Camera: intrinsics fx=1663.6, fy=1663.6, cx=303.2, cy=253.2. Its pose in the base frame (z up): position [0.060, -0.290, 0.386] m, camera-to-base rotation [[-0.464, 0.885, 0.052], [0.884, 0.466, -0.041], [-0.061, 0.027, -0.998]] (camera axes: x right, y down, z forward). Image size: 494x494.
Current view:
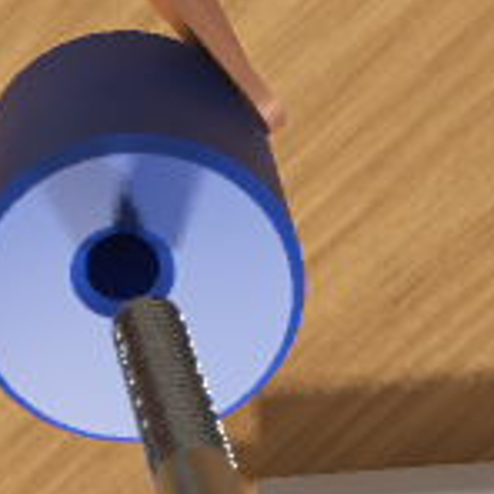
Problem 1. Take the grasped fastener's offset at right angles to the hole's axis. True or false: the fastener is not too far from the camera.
False
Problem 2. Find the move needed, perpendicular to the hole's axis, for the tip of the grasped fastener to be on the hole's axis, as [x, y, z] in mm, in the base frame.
[-0.2, -3.1, 1.2]
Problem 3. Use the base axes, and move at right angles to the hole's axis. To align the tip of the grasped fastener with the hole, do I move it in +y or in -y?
-y
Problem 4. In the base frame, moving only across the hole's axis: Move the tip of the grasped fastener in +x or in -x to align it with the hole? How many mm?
0 mm
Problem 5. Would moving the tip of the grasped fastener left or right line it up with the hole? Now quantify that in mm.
3 mm left
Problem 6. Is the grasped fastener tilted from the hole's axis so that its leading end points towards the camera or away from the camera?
towards
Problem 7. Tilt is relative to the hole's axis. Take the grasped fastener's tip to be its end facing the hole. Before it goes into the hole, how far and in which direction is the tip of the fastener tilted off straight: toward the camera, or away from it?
5° toward the camera
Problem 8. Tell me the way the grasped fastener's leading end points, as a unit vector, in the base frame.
[-0.27, -0.47, -0.84]
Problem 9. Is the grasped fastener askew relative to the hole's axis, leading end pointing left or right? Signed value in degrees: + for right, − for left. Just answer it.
-7
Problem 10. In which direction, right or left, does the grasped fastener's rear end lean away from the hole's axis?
right
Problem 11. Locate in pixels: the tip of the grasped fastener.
(146, 325)
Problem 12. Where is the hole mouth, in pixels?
(122, 273)
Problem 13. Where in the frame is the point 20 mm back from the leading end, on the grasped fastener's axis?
(172, 409)
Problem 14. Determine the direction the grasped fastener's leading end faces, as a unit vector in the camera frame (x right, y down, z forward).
[-0.24, -0.48, 0.84]
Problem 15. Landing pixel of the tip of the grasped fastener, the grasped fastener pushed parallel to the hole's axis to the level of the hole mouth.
(143, 284)
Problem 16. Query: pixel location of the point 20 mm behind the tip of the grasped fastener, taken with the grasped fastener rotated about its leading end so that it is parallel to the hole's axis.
(153, 400)
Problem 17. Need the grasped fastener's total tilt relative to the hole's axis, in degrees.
8
